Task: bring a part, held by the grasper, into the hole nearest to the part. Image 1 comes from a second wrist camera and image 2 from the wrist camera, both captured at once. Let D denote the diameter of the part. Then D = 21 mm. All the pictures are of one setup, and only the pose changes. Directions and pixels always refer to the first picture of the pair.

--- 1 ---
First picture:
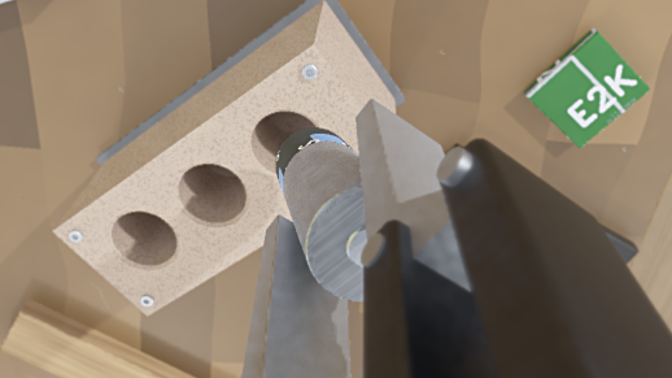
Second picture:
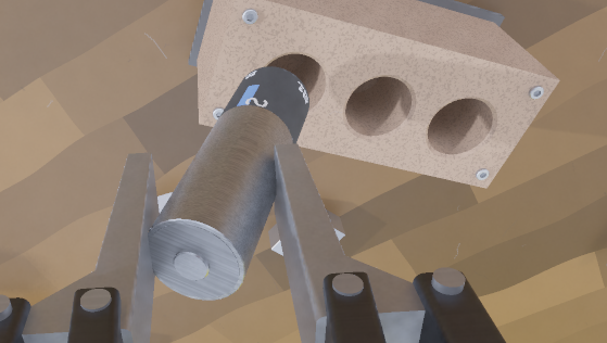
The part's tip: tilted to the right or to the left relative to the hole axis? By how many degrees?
8 degrees left
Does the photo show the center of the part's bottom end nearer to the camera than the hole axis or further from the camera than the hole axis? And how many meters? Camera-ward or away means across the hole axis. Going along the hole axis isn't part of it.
0.005 m nearer
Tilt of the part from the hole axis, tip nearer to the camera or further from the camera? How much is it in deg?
18 degrees further
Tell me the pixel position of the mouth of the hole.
(286, 145)
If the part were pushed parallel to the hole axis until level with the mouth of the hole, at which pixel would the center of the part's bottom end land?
(318, 136)
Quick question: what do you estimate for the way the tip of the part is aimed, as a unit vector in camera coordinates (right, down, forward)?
[-0.19, -0.28, 0.94]

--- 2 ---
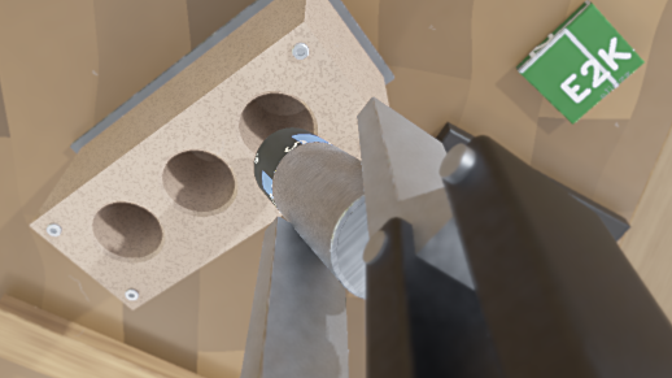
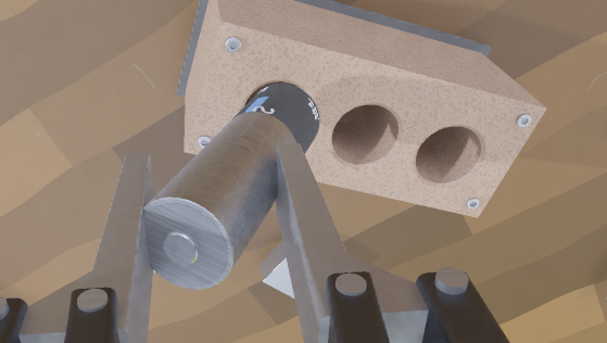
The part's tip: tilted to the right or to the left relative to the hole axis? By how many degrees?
14 degrees left
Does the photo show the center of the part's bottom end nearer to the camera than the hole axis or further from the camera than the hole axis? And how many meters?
0.003 m further
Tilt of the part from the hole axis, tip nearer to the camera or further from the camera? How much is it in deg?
20 degrees further
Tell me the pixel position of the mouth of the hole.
(276, 129)
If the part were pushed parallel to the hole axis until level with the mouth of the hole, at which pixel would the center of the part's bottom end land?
(293, 141)
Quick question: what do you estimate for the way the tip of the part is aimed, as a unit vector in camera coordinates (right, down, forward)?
[-0.33, -0.27, 0.91]
